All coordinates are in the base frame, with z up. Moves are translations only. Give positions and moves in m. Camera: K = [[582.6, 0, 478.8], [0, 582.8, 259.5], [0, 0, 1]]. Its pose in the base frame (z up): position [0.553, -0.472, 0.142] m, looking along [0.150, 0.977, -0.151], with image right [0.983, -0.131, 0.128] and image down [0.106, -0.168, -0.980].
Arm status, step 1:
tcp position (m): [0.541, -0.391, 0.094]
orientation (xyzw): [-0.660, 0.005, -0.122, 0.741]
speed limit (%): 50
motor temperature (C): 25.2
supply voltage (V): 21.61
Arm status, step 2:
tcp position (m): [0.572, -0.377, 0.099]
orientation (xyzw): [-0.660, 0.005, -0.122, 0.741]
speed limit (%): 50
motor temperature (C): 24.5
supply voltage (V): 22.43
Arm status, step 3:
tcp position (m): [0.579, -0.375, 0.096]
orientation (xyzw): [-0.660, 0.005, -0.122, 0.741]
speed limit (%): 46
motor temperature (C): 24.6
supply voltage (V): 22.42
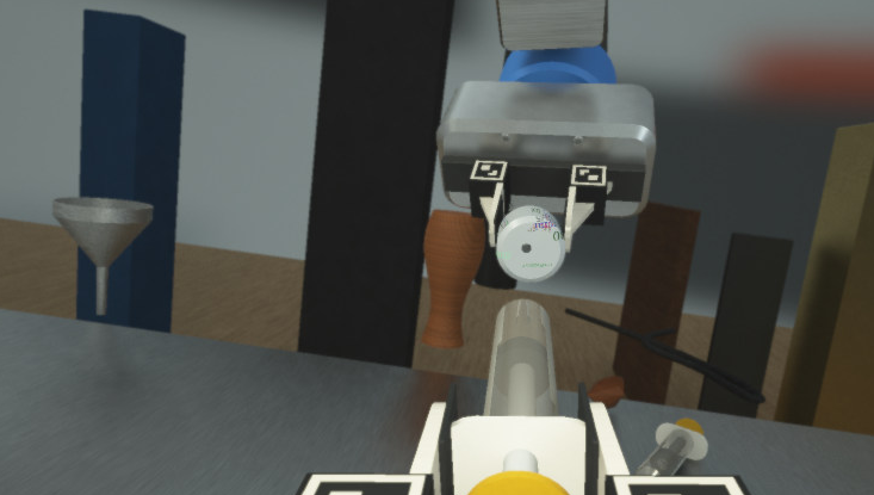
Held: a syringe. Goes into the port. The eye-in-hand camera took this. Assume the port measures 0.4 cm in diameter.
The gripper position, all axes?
[0.579, -0.375, 0.096]
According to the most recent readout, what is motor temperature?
24.6 C
